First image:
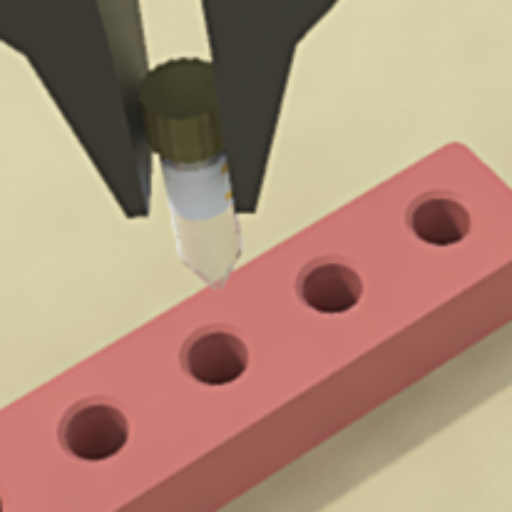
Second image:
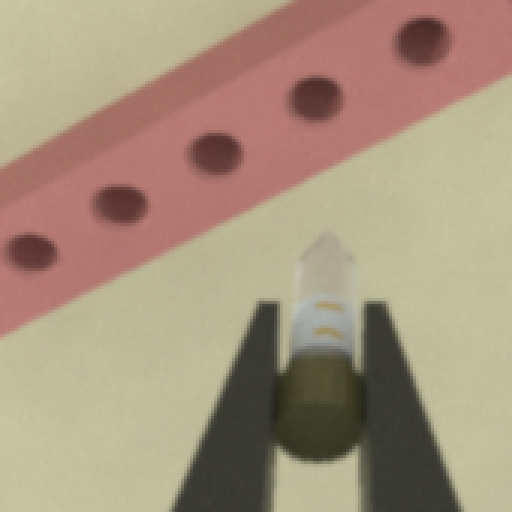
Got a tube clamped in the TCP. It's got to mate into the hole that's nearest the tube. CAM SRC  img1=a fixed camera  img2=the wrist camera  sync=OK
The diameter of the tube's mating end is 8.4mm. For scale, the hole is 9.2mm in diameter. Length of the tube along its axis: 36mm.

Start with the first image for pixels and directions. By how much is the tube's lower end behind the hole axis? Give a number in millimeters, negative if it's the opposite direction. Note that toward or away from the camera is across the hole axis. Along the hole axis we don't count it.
-6
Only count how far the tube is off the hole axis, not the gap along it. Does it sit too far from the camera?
No.
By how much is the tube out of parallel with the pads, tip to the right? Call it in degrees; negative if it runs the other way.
1
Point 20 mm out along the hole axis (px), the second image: [314, 177]
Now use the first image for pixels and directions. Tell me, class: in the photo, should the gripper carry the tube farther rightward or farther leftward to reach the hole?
It should carry it farther leftward.
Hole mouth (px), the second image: [317, 103]
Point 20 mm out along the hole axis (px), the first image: [204, 275]
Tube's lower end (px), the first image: [216, 283]
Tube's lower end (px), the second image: [329, 236]
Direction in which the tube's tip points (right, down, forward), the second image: [-0.03, -0.49, 0.87]
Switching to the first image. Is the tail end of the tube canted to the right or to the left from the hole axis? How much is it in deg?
Left, 1 degree
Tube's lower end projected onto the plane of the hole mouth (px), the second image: [331, 132]
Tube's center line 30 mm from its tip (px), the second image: [320, 391]
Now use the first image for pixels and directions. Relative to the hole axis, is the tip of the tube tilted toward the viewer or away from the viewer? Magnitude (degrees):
Toward, 4 degrees
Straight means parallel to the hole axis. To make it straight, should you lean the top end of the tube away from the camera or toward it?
toward
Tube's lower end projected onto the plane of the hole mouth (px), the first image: [232, 389]
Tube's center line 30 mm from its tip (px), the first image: [189, 126]
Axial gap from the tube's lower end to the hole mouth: 26 mm
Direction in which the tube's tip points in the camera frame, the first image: [0.10, 0.68, 0.73]
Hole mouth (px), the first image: [217, 354]
